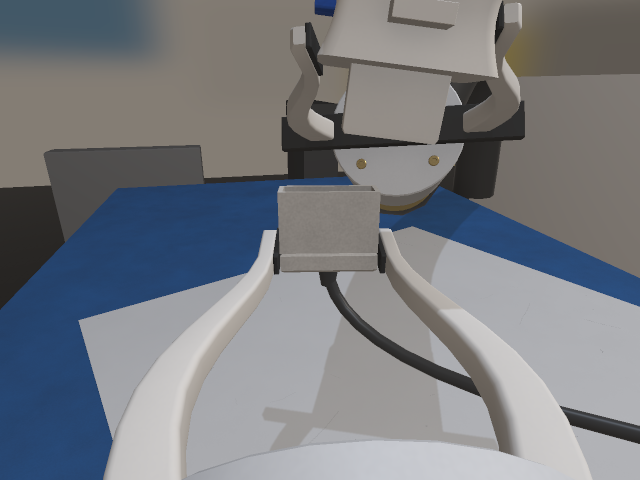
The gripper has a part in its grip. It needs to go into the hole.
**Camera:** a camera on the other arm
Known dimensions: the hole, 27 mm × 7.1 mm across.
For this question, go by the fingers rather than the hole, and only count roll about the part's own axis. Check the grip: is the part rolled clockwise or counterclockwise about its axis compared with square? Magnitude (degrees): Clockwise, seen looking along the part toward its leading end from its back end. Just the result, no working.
10° counterclockwise
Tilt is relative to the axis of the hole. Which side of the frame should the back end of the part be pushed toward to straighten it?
Left
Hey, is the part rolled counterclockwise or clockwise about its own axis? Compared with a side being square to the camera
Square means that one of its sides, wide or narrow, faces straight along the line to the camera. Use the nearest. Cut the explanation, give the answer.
Counterclockwise
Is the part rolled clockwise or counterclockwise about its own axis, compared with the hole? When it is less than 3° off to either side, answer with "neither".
neither
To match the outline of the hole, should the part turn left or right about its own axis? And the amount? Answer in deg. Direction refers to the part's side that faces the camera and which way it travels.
1° right
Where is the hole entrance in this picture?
(328, 188)
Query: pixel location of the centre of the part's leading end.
(387, 138)
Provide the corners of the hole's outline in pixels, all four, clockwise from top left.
(283, 186), (371, 185), (375, 190), (282, 191)
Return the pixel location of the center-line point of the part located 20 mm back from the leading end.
(400, 61)
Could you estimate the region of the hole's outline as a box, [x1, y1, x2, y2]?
[282, 185, 375, 191]
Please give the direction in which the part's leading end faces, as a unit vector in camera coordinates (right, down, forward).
[-0.12, 0.94, 0.33]
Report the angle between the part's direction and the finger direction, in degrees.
107
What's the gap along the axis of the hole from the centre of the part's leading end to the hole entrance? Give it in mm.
14.8 mm
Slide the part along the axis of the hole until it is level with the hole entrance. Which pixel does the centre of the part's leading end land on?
(385, 189)
